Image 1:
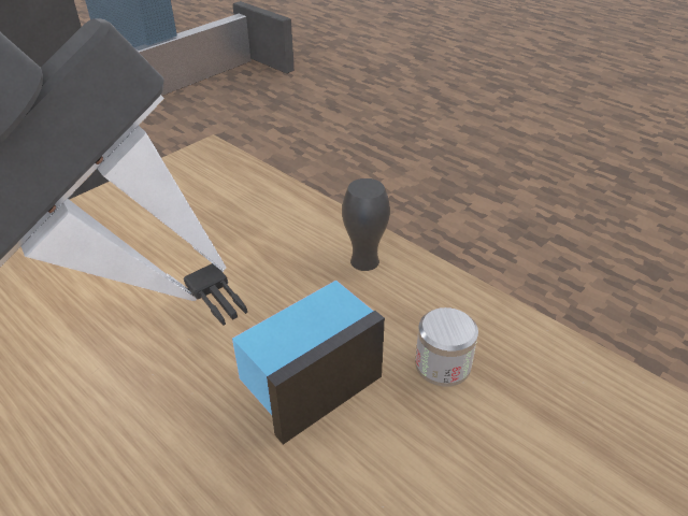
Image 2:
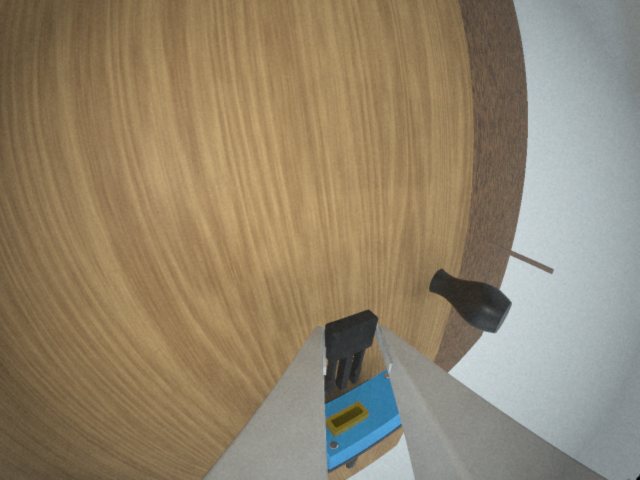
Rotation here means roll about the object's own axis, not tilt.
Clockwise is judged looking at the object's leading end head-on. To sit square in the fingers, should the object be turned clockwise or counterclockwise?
counterclockwise
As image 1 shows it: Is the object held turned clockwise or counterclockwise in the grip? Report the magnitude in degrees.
clockwise, 28°
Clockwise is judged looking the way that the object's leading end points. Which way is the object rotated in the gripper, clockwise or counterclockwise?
counterclockwise
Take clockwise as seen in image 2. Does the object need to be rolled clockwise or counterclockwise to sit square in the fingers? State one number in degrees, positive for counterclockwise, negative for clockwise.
-28
